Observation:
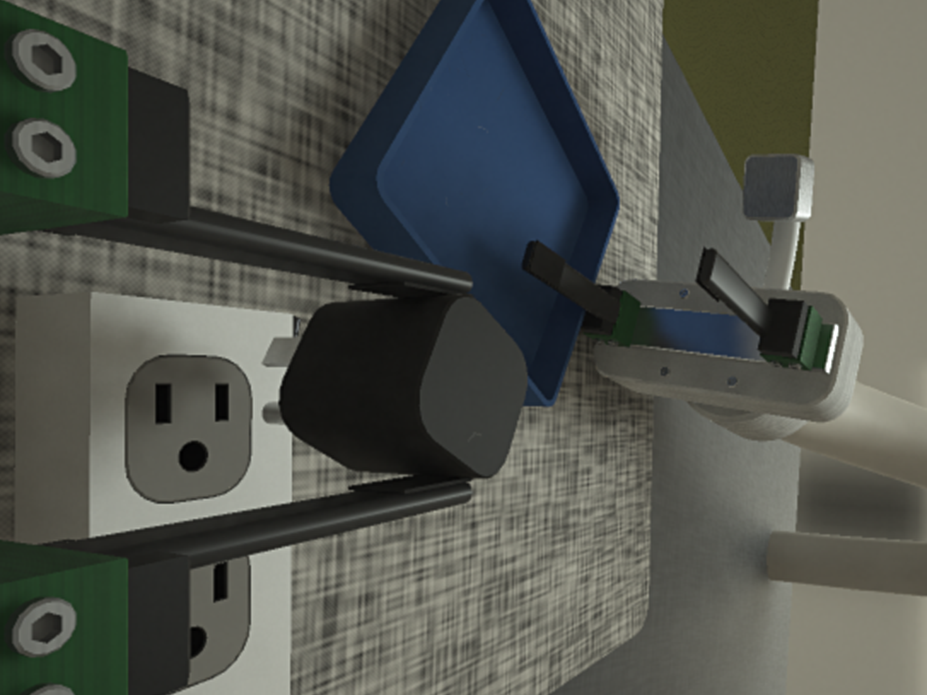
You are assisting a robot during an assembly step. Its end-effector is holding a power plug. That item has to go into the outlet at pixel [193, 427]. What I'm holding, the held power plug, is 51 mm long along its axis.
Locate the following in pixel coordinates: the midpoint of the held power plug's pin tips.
[281, 388]
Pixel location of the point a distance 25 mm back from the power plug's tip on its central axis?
[372, 388]
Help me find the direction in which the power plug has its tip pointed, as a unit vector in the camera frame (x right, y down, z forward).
[-0.92, 0.00, 0.40]
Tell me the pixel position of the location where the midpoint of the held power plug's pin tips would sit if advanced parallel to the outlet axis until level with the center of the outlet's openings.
[242, 387]
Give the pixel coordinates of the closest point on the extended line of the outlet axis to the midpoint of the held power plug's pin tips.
[232, 429]
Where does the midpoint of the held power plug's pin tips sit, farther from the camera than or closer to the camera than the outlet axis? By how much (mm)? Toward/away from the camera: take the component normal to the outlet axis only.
10.9 mm farther
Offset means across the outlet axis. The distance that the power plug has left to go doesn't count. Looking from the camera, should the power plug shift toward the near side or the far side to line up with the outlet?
Near side
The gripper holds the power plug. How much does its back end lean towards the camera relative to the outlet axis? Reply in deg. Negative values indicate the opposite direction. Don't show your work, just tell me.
-1
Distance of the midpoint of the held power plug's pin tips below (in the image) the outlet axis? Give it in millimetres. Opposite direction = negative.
-8.8
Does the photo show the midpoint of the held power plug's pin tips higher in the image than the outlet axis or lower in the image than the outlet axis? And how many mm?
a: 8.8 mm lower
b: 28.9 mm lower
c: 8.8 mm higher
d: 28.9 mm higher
c
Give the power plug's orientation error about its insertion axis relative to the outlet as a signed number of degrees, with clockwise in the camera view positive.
29°
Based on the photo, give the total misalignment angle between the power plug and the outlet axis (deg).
1
